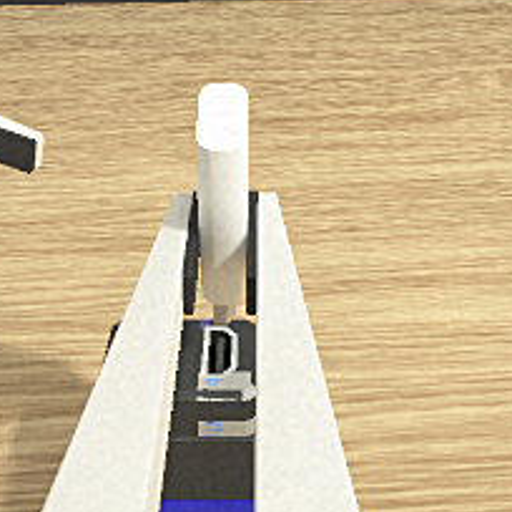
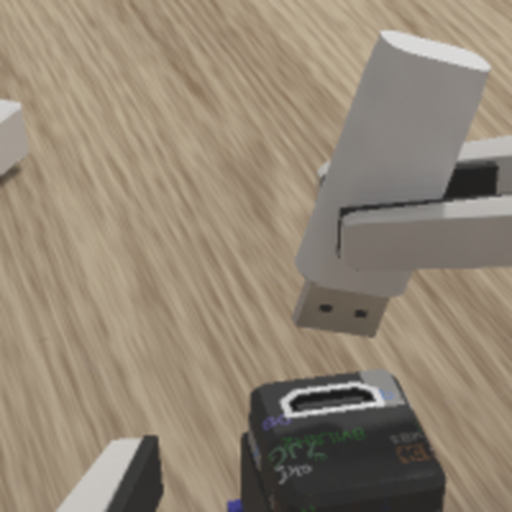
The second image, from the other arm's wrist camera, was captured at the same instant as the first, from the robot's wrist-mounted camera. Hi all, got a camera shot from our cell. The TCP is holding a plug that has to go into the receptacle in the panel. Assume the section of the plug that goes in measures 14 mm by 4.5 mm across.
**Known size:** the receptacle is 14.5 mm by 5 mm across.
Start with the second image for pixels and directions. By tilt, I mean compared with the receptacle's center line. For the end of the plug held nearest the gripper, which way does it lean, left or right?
right
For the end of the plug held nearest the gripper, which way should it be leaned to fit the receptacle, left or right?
left
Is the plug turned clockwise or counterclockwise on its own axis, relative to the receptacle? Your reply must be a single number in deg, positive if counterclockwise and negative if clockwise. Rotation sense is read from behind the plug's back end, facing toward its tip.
0
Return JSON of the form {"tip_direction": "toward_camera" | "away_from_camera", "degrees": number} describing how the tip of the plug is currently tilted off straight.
{"tip_direction": "toward_camera", "degrees": 5}
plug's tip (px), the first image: (226, 296)
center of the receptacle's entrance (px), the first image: (220, 351)
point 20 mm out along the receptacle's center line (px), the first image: (218, 271)
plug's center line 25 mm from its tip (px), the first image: (224, 213)
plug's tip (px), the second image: (331, 325)
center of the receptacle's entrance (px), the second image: (331, 398)
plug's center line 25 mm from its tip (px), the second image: (381, 193)
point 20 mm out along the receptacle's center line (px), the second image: (336, 298)
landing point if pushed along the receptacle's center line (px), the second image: (328, 393)
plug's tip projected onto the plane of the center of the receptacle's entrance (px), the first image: (226, 351)
